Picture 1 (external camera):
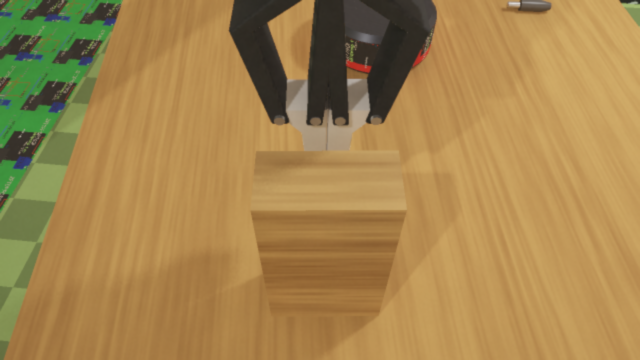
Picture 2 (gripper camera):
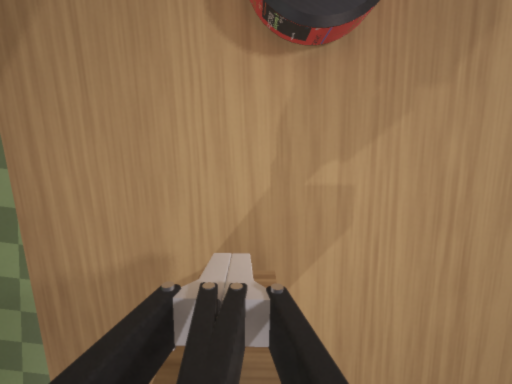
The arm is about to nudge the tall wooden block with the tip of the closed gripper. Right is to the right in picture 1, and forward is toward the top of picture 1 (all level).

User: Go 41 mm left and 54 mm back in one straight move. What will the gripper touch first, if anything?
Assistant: The tall wooden block
